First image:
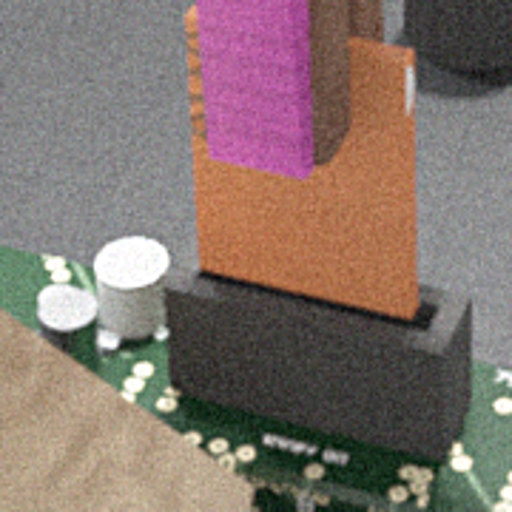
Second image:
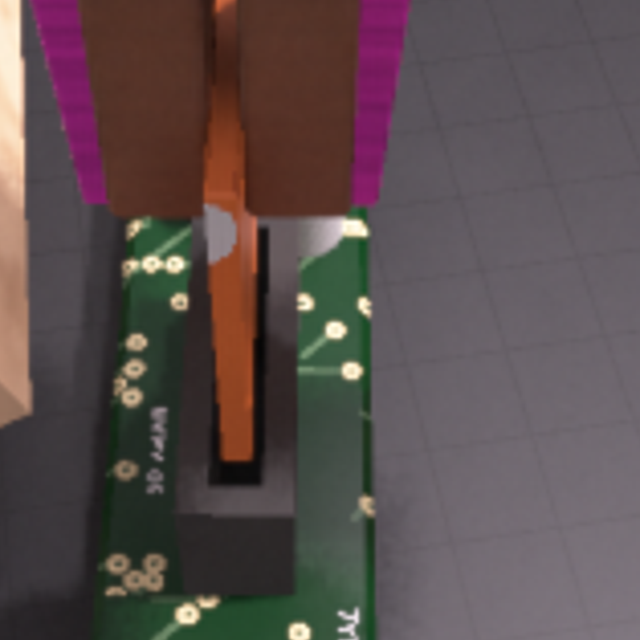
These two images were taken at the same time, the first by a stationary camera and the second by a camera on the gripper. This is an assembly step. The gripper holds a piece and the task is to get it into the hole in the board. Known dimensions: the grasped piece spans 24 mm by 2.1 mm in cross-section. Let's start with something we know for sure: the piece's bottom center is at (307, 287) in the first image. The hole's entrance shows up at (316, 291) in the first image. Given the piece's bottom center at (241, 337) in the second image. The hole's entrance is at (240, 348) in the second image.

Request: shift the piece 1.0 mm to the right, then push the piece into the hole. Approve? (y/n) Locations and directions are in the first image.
Yes. It's already straight, so go ahead.
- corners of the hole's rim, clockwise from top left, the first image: (211, 251), (441, 306), (427, 332), (194, 277)
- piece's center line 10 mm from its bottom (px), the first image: (304, 210)
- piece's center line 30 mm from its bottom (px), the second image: (228, 78)
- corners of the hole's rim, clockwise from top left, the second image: (220, 225), (269, 225), (263, 486), (207, 486)
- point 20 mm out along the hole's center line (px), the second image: (231, 189)
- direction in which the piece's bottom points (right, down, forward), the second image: [0.02, 0.57, 0.82]
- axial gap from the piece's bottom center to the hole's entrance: 0.2 mm
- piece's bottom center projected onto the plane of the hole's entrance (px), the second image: (241, 338)
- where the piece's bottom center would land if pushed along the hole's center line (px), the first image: (307, 289)
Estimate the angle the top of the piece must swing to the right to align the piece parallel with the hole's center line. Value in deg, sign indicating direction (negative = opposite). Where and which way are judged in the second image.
0
